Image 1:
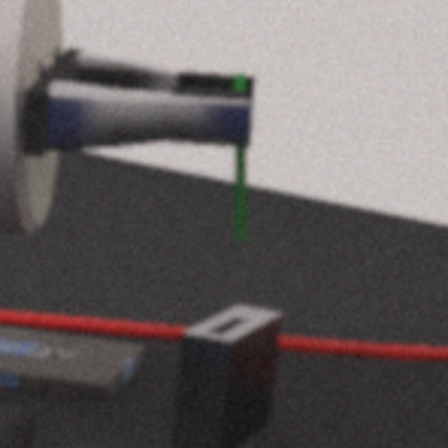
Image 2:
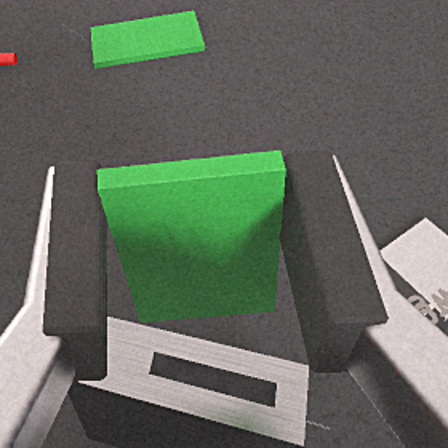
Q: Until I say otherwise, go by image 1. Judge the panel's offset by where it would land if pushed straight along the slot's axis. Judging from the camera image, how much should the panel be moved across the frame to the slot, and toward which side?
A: 0.9 mm toward the left
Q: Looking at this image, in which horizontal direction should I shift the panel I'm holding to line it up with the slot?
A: To the left.
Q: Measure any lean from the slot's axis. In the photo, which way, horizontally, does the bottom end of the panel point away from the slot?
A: Right
